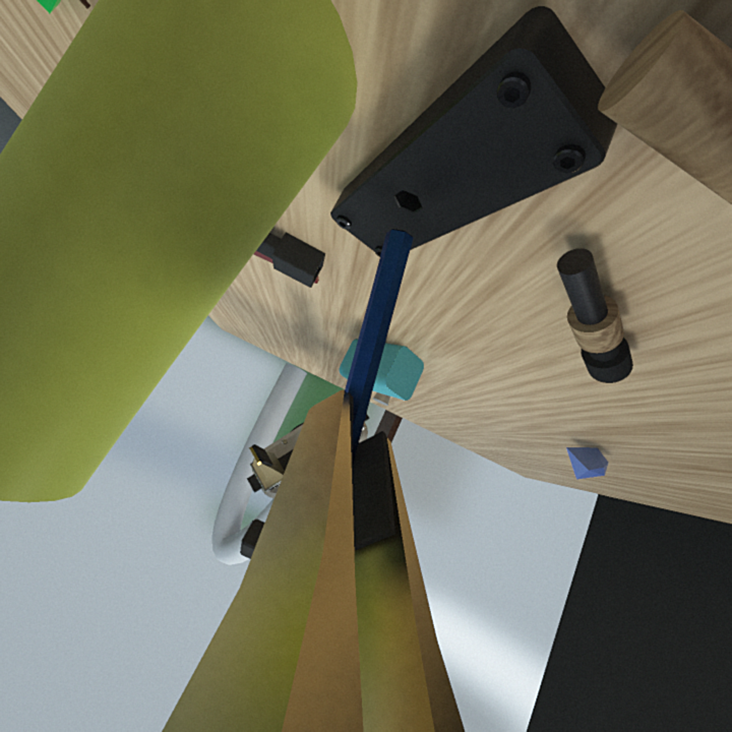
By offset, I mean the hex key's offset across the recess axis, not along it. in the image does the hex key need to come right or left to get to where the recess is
left
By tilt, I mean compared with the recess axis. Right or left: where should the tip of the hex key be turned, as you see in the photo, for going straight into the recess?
right
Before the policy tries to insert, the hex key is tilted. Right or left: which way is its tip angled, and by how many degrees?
Left, 12 degrees
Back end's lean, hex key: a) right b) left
a
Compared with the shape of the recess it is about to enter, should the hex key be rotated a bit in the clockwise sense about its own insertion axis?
Yes
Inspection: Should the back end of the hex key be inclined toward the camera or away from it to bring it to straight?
The back end should be inclined 12° toward the camera.
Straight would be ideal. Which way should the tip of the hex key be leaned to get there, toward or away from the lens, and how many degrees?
Away from the lens, 12°
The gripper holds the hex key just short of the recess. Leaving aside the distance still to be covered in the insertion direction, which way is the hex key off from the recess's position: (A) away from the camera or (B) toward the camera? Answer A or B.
A
